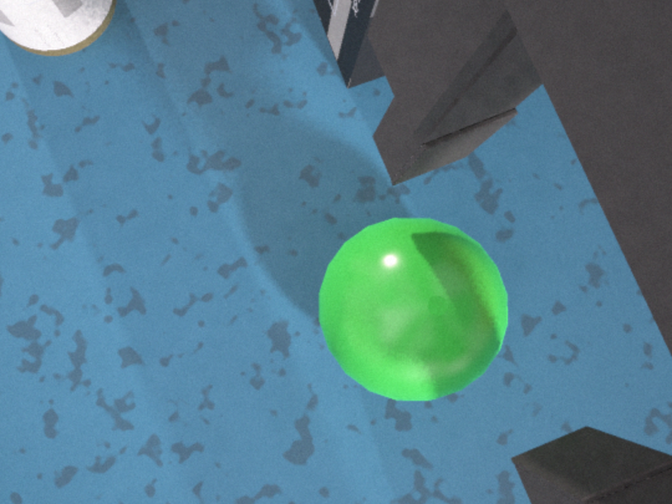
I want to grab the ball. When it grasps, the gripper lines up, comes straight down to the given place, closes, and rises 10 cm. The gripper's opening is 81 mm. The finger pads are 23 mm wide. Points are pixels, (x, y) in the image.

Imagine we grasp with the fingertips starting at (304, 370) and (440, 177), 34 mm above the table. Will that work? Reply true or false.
true
